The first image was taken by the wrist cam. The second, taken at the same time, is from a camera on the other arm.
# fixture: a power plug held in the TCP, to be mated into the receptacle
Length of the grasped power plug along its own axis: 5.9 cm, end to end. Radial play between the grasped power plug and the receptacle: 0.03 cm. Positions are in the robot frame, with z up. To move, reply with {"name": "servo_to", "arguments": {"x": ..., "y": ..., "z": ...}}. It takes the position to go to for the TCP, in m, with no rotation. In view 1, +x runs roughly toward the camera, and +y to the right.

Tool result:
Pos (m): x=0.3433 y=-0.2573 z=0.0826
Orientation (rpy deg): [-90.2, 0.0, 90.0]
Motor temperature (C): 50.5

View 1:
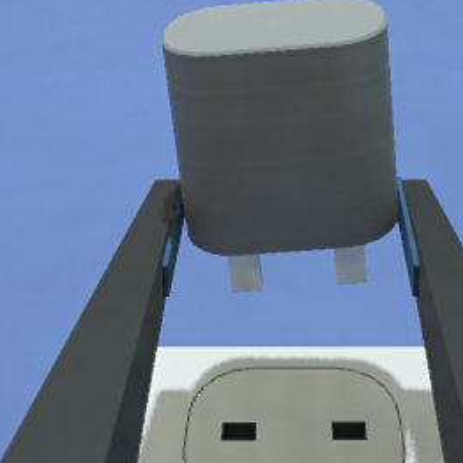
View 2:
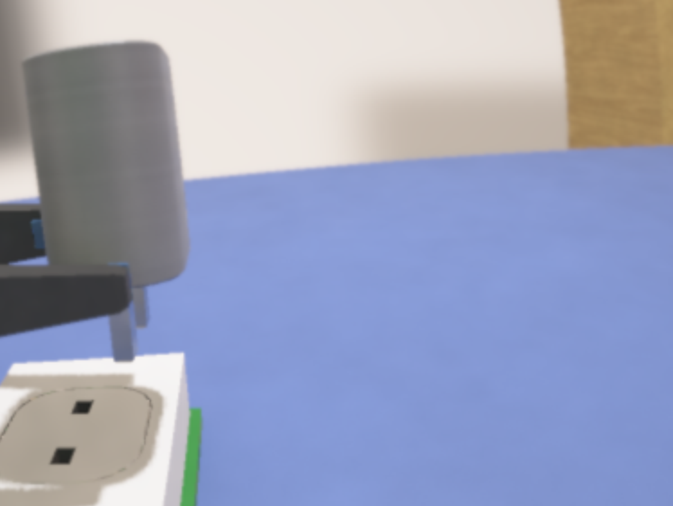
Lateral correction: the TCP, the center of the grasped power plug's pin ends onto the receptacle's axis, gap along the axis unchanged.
{"name": "servo_to", "arguments": {"x": 0.3603, "y": -0.2585, "z": 0.0826}}
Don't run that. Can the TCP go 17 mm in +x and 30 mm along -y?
{"name": "servo_to", "arguments": {"x": 0.3603, "y": -0.2873, "z": 0.0826}}
